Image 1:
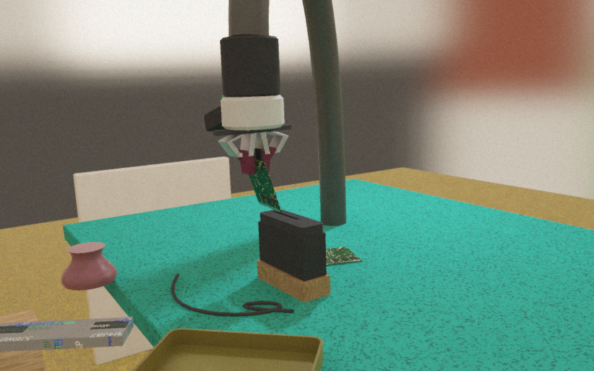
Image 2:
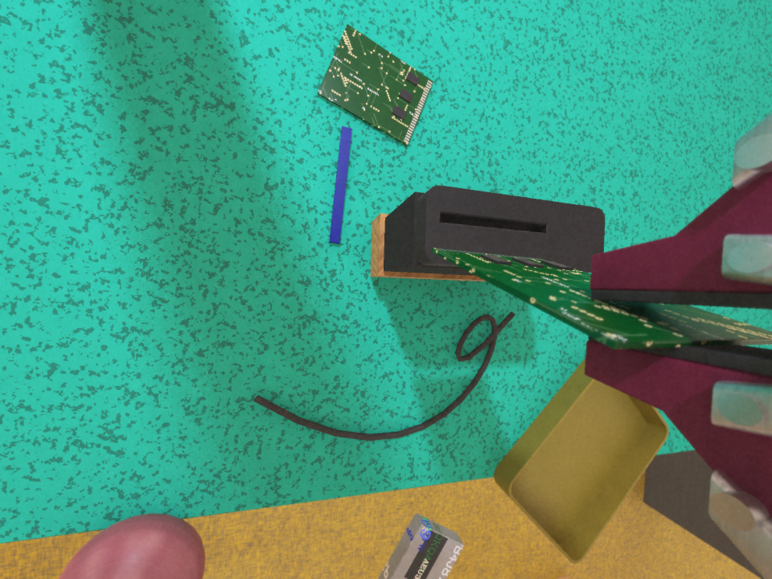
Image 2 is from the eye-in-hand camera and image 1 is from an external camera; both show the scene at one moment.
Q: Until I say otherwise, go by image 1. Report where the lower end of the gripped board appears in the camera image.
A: (270, 207)

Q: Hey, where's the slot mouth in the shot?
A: (285, 215)

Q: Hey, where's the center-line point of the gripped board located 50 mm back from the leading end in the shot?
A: (257, 173)

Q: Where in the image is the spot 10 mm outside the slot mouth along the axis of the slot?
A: (285, 207)

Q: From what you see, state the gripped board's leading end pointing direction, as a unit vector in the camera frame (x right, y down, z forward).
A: [0.28, 0.88, 0.39]

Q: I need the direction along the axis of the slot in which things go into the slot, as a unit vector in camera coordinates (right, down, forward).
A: [0.03, 0.98, 0.19]

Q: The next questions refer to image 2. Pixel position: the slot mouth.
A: (497, 223)

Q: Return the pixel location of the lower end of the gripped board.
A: (490, 255)

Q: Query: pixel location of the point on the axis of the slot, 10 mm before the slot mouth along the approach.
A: (512, 218)

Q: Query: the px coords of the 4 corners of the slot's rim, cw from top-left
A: (441, 212), (547, 224), (547, 232), (440, 221)

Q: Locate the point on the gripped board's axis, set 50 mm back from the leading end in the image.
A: (612, 302)

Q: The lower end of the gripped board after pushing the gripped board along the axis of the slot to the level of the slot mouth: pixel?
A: (476, 257)

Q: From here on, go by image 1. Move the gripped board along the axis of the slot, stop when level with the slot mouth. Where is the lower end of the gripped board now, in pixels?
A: (270, 215)

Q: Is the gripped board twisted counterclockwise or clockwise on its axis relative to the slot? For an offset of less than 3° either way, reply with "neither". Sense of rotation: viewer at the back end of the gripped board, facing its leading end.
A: neither

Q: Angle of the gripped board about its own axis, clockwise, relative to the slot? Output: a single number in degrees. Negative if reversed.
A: 1

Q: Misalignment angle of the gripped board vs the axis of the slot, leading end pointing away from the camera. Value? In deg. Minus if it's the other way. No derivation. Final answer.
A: 12

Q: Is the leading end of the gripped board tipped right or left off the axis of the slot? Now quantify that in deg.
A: Right, 15°

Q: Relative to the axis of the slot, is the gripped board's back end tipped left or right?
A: Left
